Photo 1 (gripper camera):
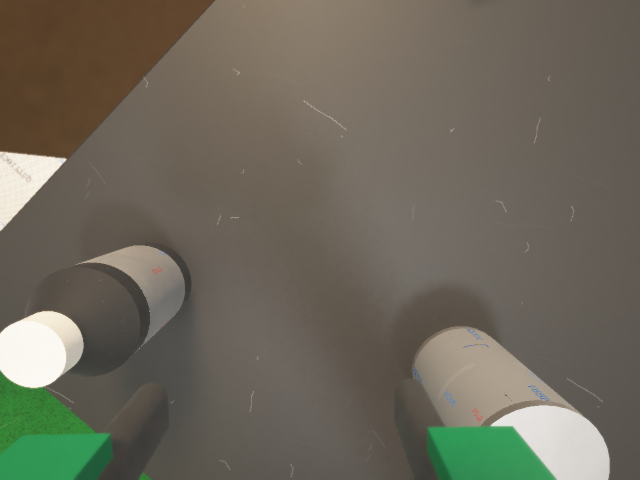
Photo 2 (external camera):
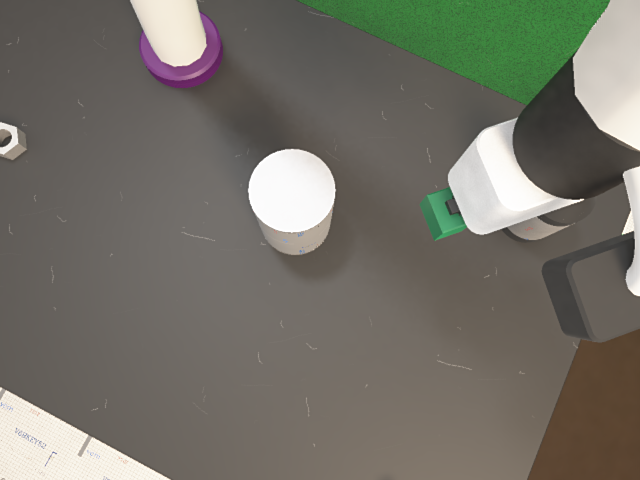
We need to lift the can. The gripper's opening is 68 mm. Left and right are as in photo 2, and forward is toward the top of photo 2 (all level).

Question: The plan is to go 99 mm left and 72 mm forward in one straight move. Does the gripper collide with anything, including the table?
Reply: No.
